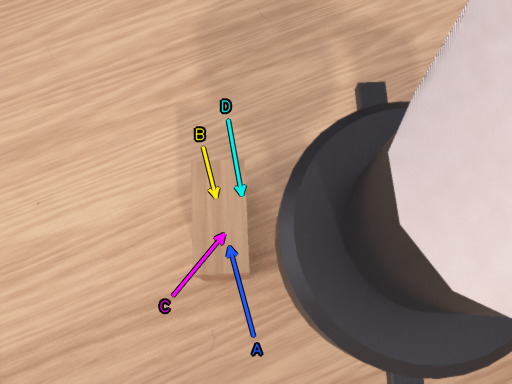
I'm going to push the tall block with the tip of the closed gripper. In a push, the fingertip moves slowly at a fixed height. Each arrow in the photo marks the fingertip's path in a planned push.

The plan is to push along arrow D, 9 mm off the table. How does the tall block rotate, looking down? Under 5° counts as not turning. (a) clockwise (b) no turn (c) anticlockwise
a

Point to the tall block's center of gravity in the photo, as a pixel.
(223, 225)
